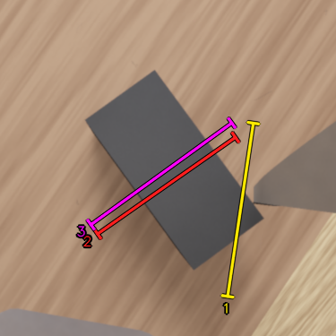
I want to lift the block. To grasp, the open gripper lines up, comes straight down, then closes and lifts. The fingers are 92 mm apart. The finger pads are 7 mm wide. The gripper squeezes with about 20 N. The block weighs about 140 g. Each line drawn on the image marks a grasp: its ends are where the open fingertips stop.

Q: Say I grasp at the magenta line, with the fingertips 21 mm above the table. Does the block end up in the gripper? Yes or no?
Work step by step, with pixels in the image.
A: Open fingertips: (90, 224) and (231, 122)
Way in: clear.
The fingers overlap it by 22 mm from their tips.
Width at the pads: 40 mm
Once gripped, the pads press on it head-on.
Weight: about 140 g
Center of mass: (168, 171), 2 mm horizontally from the middle of where it's gripped
The pads can hold that.
Answer: Yes
